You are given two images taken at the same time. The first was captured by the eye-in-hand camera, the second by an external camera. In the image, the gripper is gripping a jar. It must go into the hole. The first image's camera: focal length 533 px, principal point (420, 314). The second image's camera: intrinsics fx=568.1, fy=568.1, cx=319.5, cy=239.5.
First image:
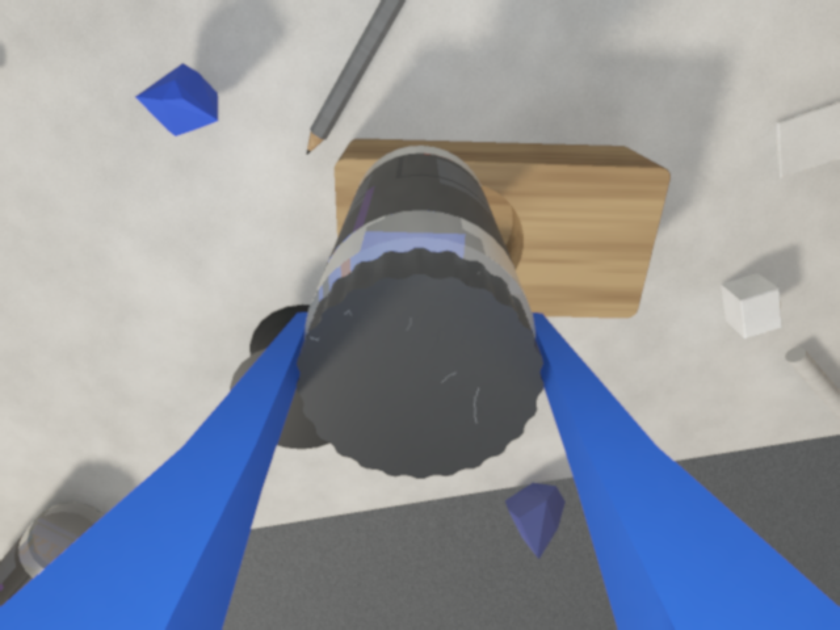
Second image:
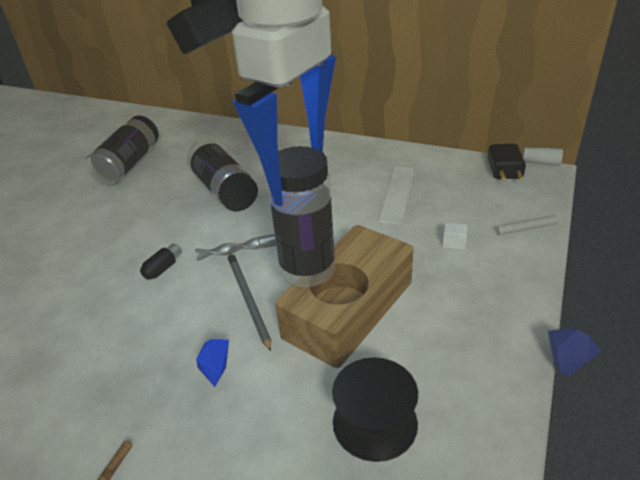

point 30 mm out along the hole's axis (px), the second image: (337, 256)
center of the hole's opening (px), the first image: (460, 246)
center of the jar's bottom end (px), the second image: (307, 269)

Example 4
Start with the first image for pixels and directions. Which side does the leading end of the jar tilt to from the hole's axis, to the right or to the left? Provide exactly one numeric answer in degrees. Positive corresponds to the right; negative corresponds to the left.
0
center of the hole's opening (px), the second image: (338, 283)
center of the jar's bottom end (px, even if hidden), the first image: (420, 212)
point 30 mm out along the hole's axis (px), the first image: (465, 276)

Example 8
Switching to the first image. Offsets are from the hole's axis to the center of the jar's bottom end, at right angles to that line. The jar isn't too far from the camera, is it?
No, it isn't.

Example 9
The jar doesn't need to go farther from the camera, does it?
Yes, it does.
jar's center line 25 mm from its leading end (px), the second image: (305, 246)
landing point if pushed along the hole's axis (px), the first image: (420, 197)
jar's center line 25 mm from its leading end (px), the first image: (420, 236)
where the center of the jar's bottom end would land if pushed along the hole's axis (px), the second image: (309, 286)
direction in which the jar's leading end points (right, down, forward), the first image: [0.00, -0.47, 0.88]
